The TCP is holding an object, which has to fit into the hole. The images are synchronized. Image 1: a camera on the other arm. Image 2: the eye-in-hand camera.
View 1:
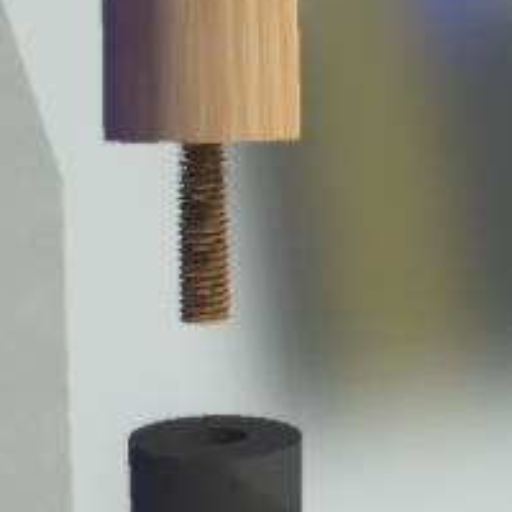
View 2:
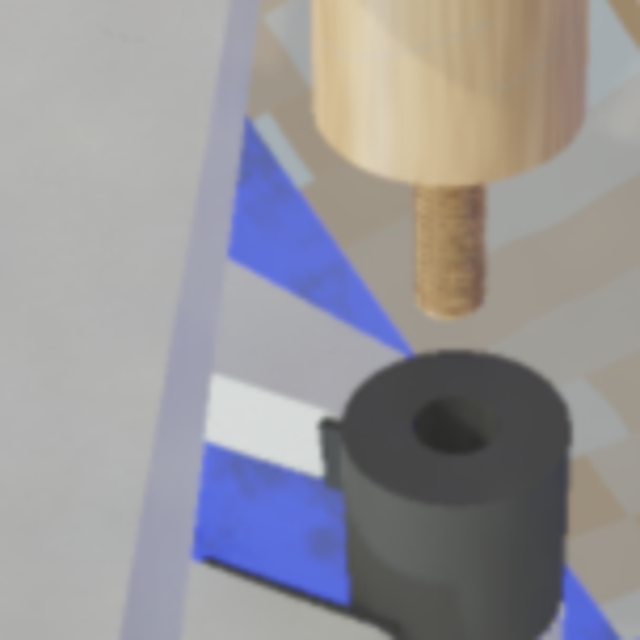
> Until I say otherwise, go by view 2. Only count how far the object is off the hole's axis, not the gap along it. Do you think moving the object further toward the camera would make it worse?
No
